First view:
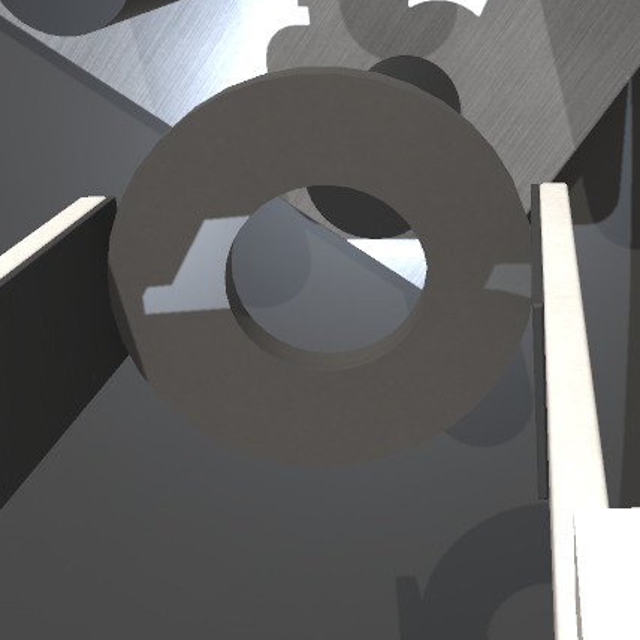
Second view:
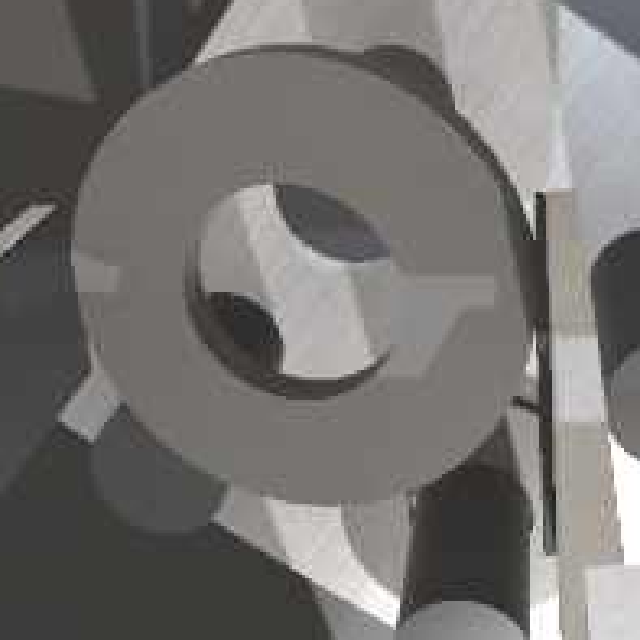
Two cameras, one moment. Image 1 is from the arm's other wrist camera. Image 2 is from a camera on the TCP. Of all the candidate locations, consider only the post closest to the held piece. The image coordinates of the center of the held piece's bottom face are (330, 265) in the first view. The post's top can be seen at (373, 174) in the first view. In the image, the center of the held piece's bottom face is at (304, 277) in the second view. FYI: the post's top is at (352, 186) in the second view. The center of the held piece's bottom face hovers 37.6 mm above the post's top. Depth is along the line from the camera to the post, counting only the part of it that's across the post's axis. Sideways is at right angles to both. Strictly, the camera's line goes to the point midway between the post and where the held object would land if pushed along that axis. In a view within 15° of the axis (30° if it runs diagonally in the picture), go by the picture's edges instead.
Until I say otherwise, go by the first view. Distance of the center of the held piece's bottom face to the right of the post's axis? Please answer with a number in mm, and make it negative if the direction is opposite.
0.4
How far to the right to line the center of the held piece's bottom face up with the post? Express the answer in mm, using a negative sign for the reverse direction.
-0.4
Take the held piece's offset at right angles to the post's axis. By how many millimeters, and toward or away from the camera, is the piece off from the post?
0.9 mm away from the camera.
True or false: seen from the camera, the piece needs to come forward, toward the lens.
True
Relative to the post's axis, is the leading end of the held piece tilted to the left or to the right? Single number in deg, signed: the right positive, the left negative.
-6
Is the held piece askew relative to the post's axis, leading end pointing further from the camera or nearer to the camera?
further
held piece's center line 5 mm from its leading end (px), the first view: (327, 280)
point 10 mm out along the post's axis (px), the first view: (363, 192)
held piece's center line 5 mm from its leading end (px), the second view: (290, 294)
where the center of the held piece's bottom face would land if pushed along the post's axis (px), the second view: (352, 179)
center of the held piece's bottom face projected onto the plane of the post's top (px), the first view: (373, 180)
